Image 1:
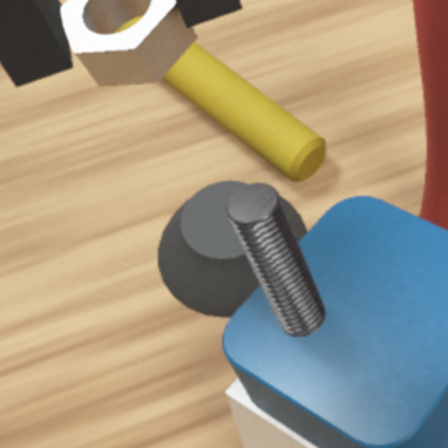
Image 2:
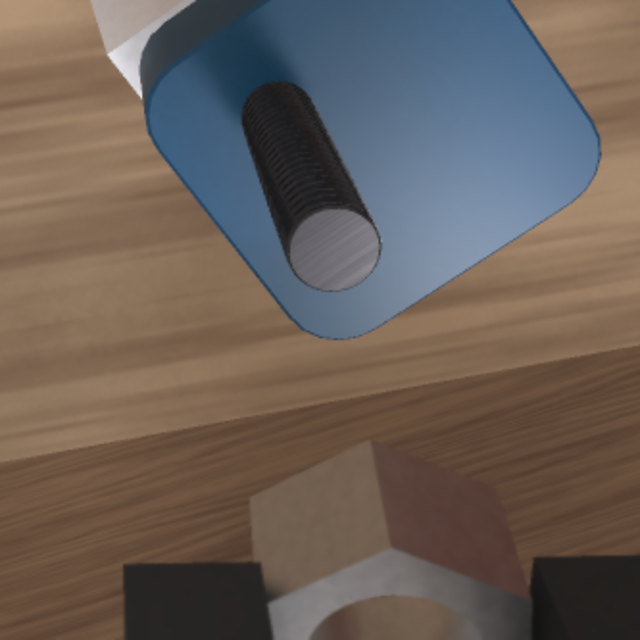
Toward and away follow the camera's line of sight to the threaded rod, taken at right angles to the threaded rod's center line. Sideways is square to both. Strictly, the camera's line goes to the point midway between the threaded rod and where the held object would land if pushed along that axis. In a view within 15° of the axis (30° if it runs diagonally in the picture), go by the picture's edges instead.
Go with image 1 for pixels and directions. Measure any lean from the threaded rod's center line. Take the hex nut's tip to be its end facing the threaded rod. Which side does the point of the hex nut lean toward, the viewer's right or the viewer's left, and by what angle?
The viewer's right, 5°
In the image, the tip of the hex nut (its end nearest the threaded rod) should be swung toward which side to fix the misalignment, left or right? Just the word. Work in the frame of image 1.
left
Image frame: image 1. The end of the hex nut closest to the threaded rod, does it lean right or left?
It leans right.
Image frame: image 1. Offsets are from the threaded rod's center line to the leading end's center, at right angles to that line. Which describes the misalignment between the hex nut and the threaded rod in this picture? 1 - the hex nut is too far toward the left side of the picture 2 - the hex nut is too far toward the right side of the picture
1
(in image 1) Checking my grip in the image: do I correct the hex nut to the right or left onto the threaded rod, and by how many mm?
Right, 5.5 mm
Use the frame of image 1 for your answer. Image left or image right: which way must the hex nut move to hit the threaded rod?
Image right
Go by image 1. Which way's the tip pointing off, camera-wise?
Away from the camera.
